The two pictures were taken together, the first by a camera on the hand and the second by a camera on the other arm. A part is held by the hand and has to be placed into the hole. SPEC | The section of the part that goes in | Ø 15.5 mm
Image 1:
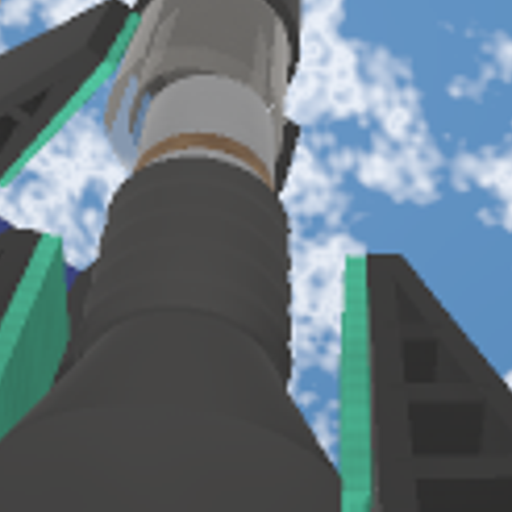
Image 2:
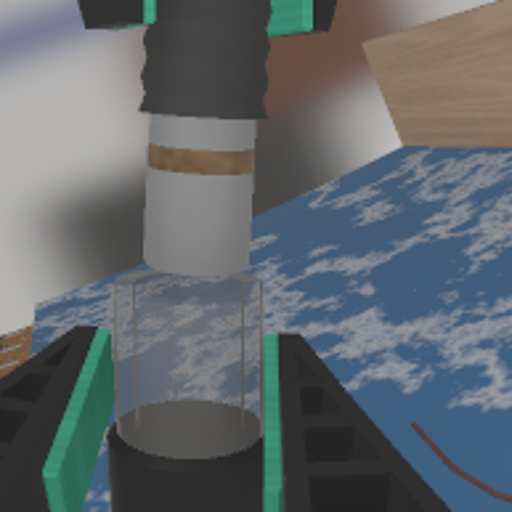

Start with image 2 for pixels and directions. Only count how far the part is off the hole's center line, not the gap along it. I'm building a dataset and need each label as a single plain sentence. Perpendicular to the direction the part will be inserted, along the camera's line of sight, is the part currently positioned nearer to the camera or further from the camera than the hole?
It is positioned further from the camera.

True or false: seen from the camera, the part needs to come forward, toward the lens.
True

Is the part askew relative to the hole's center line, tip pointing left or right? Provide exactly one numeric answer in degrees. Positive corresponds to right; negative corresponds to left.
-3

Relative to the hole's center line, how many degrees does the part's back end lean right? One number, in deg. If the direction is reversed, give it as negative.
3

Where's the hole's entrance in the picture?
(188, 284)

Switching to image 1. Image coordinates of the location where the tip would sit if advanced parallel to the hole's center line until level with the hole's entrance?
(211, 118)

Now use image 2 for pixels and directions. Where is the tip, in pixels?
(196, 264)

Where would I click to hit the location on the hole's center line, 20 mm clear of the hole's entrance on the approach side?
(187, 150)

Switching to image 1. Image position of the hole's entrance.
(193, 126)

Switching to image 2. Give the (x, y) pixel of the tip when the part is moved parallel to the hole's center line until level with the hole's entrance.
(196, 280)

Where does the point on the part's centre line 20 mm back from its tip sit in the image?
(202, 132)

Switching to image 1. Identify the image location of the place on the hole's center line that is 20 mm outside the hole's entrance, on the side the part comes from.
(174, 210)

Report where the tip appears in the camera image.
(209, 128)

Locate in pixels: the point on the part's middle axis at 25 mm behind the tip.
(195, 245)
